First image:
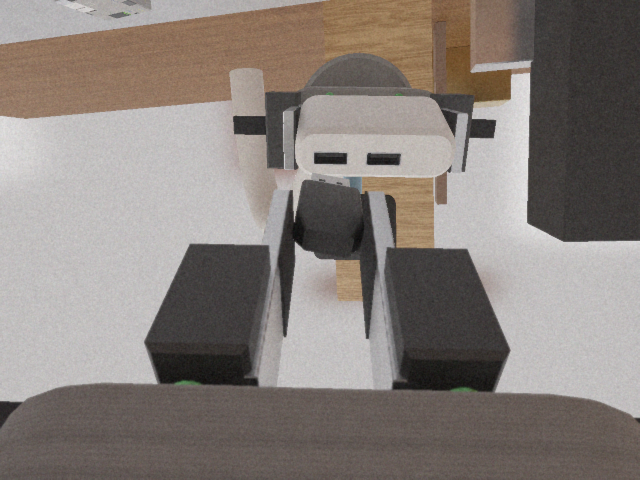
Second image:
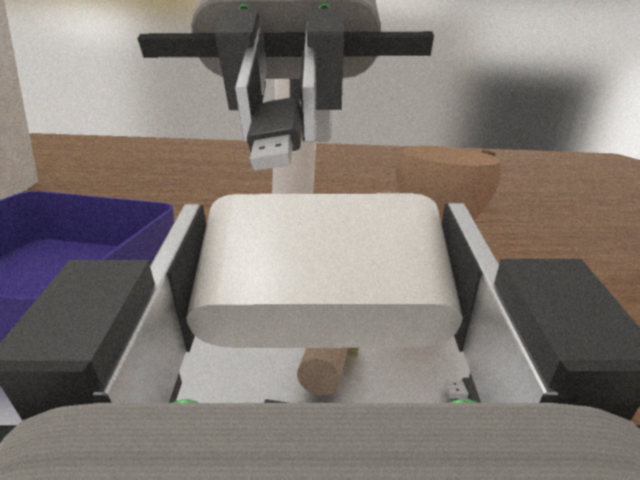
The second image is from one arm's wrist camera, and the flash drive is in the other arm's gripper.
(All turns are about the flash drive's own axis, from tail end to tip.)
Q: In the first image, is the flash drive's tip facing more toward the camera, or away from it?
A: away
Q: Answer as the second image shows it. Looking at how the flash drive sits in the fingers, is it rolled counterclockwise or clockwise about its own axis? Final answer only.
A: counterclockwise
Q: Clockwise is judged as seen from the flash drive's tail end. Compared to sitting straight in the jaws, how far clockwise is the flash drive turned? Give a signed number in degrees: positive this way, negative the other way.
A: 10
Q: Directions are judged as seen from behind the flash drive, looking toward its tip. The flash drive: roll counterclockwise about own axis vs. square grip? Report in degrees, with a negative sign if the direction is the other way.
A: -10
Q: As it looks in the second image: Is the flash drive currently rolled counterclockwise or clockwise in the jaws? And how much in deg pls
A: counterclockwise, 10°
